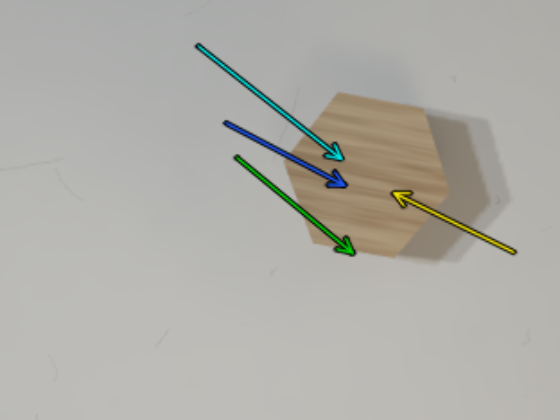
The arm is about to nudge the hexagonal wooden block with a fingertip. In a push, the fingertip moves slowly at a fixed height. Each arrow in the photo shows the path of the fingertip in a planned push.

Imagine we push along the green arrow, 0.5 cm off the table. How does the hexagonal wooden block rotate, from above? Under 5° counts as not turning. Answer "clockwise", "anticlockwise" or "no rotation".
anticlockwise
